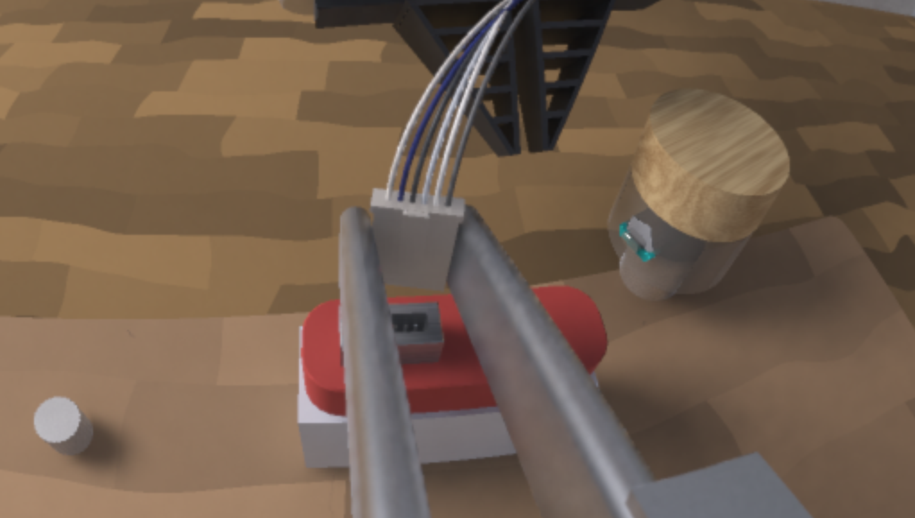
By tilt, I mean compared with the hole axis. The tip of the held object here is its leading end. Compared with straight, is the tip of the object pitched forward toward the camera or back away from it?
The tip is pitched forward toward the camera.
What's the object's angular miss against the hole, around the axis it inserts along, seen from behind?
11 degrees clockwise
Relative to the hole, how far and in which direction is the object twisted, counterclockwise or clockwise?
It's twisted 11° clockwise.
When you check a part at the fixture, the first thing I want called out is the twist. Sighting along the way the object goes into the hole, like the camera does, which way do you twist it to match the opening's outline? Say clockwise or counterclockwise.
counterclockwise
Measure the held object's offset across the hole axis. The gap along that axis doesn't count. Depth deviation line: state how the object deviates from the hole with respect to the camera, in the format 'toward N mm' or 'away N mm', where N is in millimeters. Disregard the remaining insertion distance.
away 7 mm
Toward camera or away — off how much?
7 mm away from the camera.
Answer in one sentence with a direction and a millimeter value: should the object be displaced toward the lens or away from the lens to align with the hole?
It should be displaced 7 mm toward the lens.
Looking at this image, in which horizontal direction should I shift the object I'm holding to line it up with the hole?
To the left.
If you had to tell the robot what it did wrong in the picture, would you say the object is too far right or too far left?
I'd say it's too far right.
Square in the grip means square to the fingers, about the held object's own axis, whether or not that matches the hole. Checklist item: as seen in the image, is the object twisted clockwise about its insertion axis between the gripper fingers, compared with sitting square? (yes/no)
Yes
